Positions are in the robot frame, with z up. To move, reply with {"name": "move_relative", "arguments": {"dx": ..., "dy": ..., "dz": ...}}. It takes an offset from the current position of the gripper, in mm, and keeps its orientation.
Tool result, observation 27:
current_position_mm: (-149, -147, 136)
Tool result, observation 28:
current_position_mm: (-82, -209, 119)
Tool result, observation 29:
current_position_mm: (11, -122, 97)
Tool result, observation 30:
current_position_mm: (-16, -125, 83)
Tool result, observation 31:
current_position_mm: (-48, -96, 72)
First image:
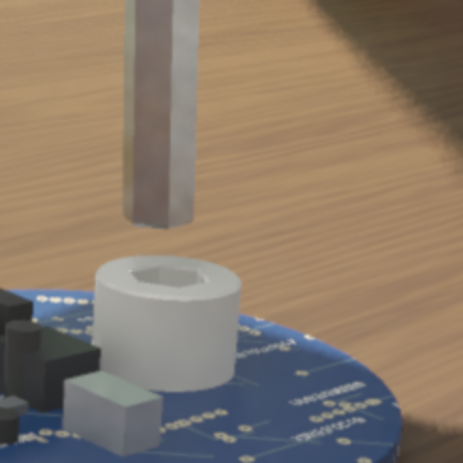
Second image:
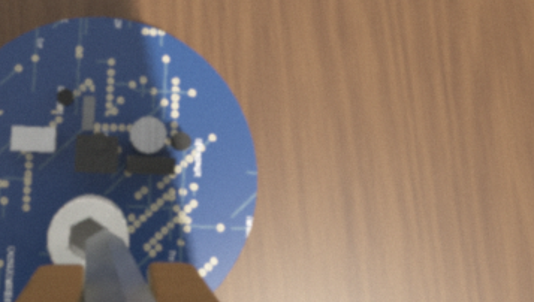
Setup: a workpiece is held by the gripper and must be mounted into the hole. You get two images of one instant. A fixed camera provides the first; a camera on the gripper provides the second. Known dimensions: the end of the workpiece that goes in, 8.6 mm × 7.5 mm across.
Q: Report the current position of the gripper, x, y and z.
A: (-48, -96, 72)

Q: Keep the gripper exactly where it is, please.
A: {"name": "move_relative", "arguments": {"dx": 0, "dy": 0, "dz": 0}}

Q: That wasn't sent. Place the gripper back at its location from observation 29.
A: {"name": "move_relative", "arguments": {"dx": 59, "dy": -26, "dz": 25}}
